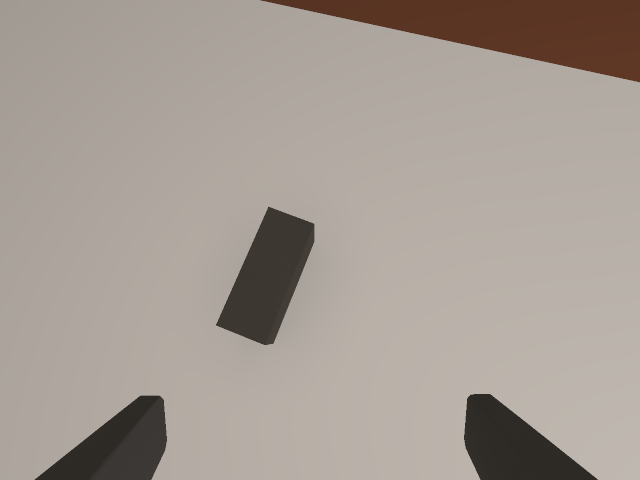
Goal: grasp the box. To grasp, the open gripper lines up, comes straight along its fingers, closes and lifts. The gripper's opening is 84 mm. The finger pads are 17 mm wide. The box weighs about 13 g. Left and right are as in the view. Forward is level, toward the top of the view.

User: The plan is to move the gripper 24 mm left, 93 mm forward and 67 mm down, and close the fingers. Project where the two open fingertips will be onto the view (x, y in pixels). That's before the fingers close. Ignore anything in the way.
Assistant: (187, 194) and (352, 194)

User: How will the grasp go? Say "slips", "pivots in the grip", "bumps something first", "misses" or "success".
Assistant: slips

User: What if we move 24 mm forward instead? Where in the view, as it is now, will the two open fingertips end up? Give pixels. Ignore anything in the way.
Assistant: (173, 331) and (457, 331)

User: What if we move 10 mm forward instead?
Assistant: (169, 380) and (462, 379)
